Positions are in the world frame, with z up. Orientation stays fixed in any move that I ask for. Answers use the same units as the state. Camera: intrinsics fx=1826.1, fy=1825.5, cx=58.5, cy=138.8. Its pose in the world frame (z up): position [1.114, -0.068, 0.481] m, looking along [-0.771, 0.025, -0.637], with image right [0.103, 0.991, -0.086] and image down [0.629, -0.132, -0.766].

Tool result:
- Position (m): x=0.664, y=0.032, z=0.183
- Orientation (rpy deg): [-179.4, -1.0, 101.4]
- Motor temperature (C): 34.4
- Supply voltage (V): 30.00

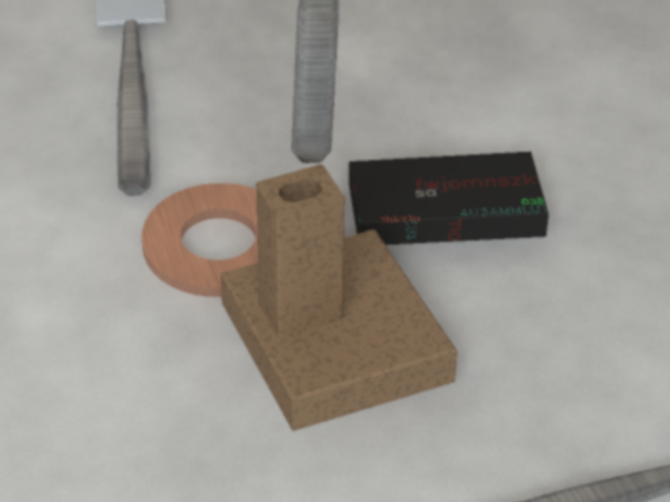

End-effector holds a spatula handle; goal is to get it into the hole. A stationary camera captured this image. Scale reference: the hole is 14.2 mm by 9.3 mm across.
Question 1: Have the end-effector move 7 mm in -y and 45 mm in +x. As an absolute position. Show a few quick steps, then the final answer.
Now at x=0.664, y=0.032, z=0.183
Move by x=0.045, y=-0.007, z=0.000
x: 0.664 + 0.045 = 0.709
y: 0.032 - 0.007 = 0.025
z: 0.183 + 0.000 = 0.183
Final answer: x=0.709, y=0.025, z=0.183
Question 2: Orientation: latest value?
[-179.4, -1.0, 101.4]
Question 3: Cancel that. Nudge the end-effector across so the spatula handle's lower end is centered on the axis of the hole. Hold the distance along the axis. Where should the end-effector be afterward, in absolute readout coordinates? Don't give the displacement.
x=0.667, y=0.028, z=0.183
